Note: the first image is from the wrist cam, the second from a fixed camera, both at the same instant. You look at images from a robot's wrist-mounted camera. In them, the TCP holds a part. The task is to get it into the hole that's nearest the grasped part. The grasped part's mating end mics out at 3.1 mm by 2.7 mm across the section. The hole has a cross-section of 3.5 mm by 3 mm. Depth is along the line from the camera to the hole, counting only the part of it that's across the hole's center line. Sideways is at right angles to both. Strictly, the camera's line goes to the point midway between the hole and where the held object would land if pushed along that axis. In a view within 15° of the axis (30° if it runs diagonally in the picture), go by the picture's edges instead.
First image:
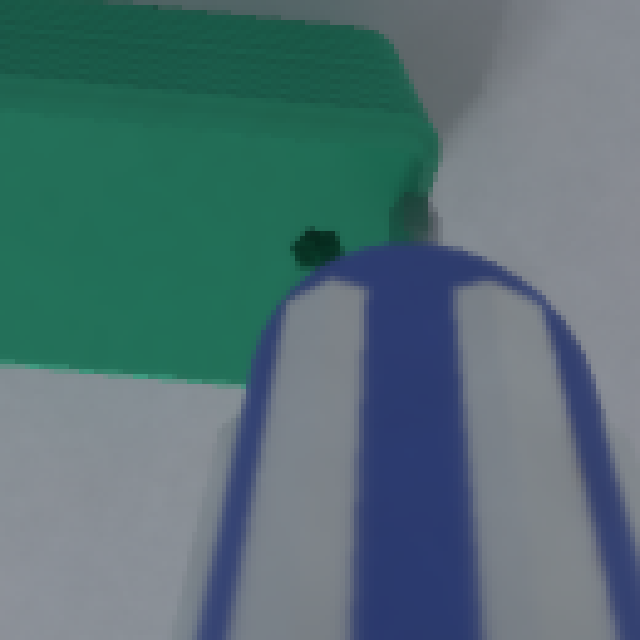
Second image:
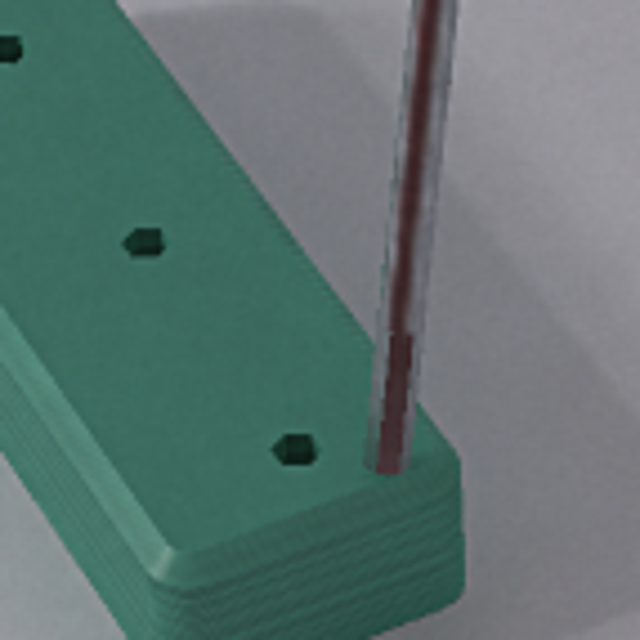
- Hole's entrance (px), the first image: x=317, y=249
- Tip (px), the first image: x=414, y=213
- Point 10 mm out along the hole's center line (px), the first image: x=355, y=351
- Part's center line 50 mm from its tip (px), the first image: x=423, y=508
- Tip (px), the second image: x=386, y=469
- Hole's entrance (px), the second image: x=296, y=450
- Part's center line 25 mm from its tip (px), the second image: x=424, y=104
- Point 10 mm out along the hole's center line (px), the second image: x=288, y=339
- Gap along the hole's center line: 1 mm
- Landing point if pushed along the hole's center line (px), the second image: x=386, y=477
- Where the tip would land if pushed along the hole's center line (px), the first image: x=411, y=206

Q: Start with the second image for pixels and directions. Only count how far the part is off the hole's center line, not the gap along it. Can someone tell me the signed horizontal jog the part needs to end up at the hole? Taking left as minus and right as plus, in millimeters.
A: -6 mm

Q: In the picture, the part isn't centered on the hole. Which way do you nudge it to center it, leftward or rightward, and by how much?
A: Leftward, 6 mm

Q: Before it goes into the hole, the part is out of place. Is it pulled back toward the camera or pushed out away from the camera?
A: Pulled back

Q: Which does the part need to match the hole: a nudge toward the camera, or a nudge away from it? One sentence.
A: It needs a nudge away from the camera.

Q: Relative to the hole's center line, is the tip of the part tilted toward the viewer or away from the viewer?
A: Toward

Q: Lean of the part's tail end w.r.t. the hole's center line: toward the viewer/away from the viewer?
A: Away

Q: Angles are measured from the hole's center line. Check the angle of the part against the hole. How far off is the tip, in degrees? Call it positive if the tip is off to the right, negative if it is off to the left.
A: -9°

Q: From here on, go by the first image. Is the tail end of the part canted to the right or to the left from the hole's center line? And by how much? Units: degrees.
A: Left, 6 degrees

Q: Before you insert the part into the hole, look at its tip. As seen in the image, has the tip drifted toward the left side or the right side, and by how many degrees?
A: The right side, 6 degrees
